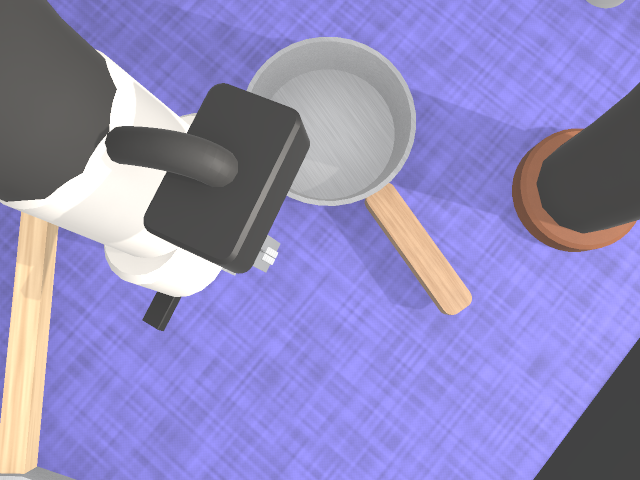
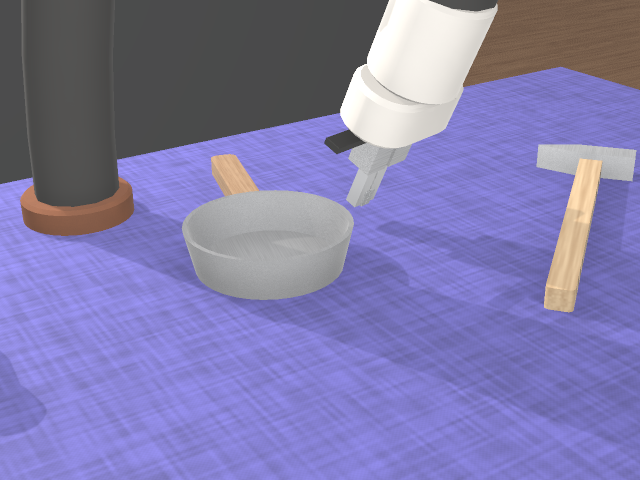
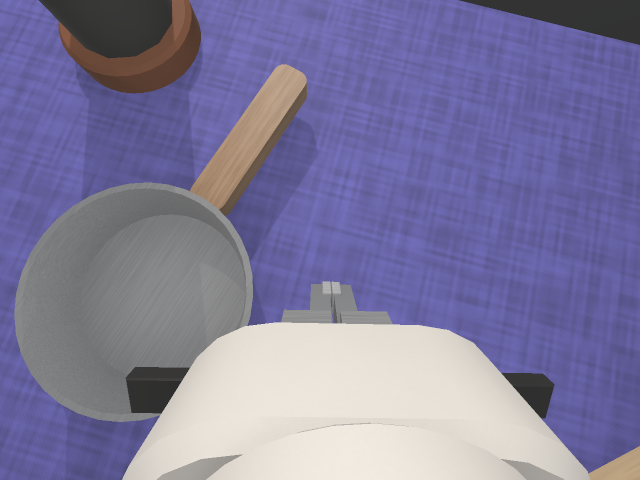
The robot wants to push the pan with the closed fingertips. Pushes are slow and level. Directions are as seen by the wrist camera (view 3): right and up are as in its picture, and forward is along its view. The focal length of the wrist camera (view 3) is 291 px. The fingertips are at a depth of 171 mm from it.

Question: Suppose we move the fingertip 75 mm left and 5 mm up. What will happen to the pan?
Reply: It slides along with almost no turn.
